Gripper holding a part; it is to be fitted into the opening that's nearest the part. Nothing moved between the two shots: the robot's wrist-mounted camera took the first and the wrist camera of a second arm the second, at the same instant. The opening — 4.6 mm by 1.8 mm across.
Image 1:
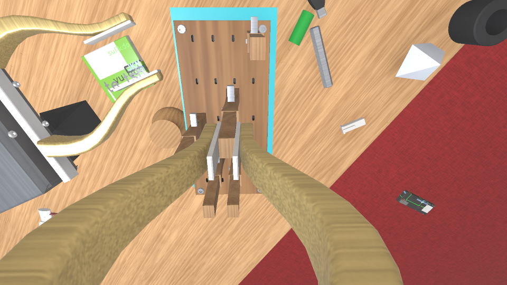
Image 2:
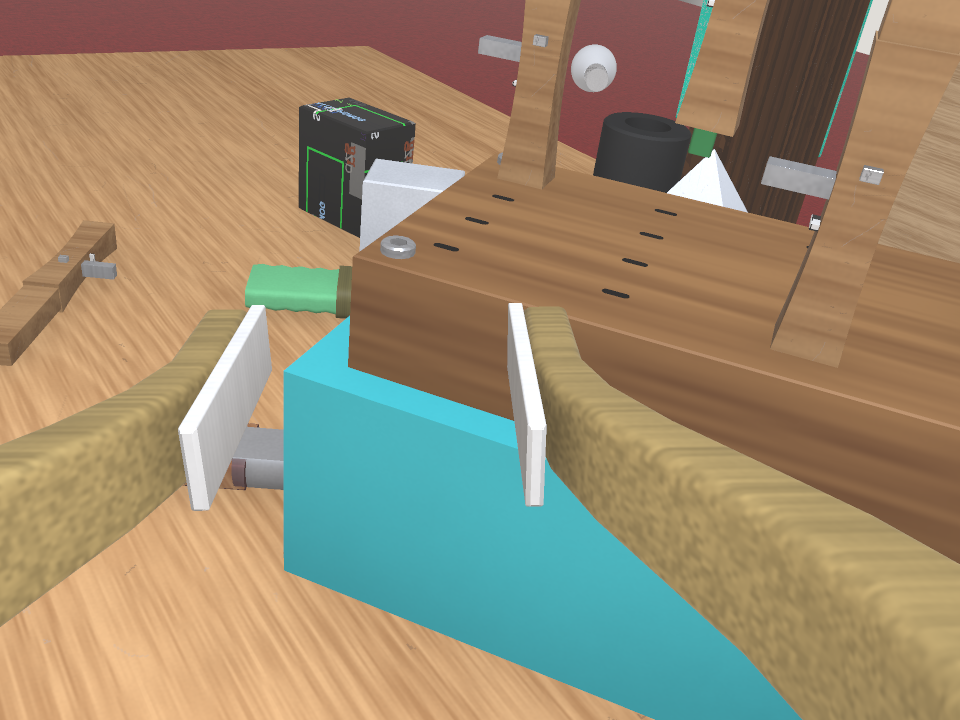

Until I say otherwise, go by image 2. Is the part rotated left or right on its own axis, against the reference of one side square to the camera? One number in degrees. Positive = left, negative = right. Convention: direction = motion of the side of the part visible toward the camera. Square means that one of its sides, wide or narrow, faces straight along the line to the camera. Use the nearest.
5
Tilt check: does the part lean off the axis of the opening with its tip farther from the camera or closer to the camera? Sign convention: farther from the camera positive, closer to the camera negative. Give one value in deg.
-1
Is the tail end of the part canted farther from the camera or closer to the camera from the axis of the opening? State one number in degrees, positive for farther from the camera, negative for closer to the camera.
1
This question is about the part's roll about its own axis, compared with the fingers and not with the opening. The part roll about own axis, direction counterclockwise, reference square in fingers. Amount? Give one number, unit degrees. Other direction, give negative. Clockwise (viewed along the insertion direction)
0
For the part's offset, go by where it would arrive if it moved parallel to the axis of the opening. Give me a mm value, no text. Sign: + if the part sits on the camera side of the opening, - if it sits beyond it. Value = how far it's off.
1.0
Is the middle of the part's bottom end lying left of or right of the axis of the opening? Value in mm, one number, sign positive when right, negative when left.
4.8
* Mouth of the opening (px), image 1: (234, 81)
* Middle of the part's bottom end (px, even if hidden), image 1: (233, 93)
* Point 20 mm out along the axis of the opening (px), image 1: (233, 87)
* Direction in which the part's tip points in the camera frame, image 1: [-0.04, -0.45, 0.89]
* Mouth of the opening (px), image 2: (651, 235)
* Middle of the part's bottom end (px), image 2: (698, 154)
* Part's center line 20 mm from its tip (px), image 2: (732, 37)
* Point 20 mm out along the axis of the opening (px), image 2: (676, 131)
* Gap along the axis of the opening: 17.0 mm
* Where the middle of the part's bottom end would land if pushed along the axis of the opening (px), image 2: (676, 242)
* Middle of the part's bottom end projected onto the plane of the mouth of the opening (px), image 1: (234, 87)
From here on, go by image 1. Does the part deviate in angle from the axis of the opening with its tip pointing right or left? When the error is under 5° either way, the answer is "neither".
neither
